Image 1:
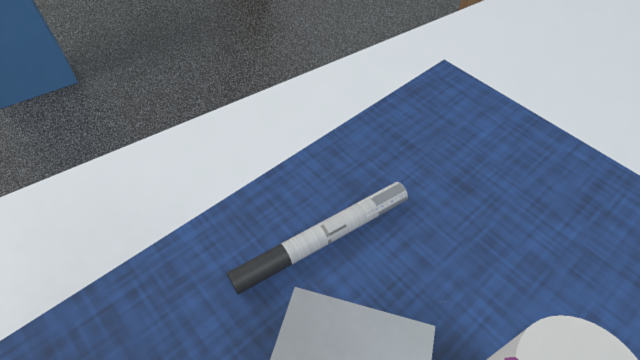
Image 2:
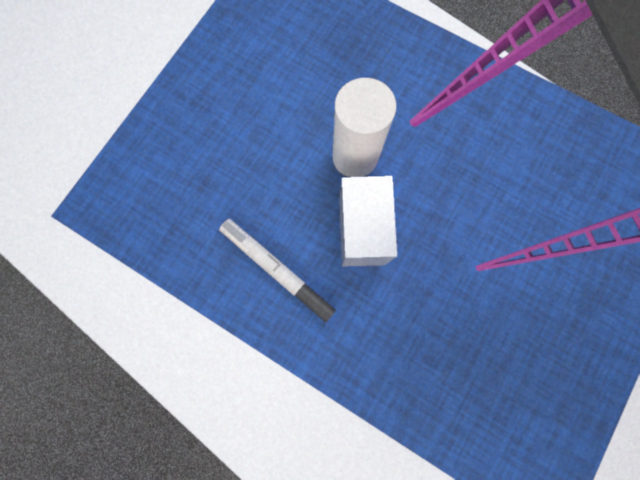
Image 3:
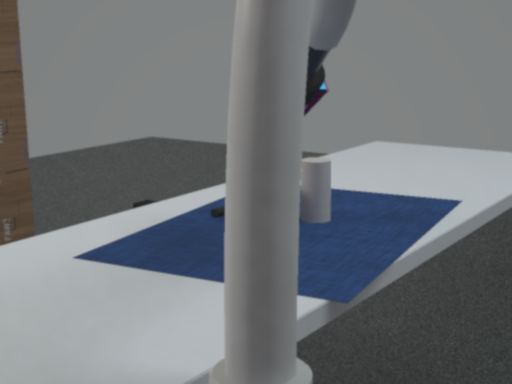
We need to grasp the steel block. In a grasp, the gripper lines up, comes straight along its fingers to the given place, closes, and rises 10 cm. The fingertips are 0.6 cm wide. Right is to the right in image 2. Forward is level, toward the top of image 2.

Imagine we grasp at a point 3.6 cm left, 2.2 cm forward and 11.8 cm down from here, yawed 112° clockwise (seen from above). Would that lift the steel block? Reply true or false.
true
